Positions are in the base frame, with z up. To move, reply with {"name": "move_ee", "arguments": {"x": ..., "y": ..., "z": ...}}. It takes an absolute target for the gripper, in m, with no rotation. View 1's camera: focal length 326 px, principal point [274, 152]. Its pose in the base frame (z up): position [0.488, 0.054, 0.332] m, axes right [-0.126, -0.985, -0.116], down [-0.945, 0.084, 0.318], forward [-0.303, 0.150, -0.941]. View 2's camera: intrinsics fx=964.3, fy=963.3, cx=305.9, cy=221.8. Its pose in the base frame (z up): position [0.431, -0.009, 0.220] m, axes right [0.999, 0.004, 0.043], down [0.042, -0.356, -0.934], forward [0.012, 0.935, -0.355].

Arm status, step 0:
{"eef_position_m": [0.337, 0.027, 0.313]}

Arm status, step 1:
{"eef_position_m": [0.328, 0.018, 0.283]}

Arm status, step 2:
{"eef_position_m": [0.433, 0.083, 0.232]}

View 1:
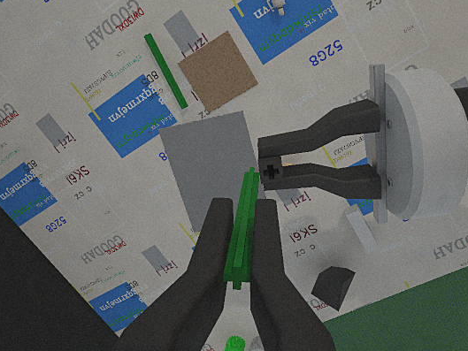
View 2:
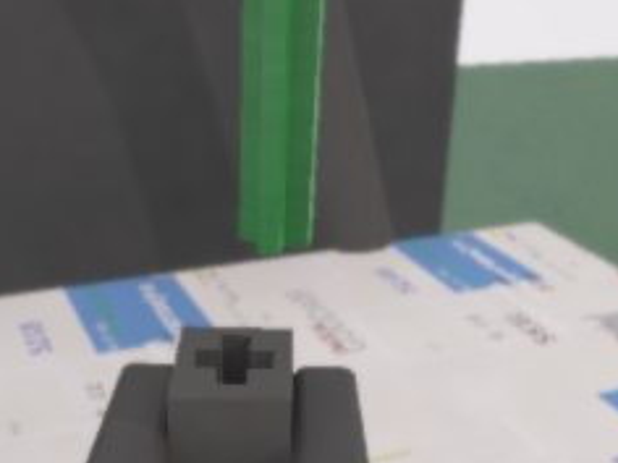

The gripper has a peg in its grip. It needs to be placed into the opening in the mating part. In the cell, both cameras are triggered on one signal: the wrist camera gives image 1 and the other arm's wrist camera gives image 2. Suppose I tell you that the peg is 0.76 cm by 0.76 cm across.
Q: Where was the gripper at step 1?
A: [0.328, 0.018, 0.283]
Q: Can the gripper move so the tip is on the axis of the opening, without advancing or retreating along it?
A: {"name": "move_ee", "arguments": {"x": 0.429, "y": 0.074, "z": 0.231}}
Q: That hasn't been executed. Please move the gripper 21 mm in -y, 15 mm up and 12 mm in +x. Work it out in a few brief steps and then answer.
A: Now at [0.433, 0.083, 0.232]
Move by [0.012, -0.021, 0.015]
x: 0.433 + 0.012 = 0.445
y: 0.083 - 0.021 = 0.062
z: 0.232 + 0.015 = 0.247
=> {"name": "move_ee", "arguments": {"x": 0.445, "y": 0.062, "z": 0.247}}
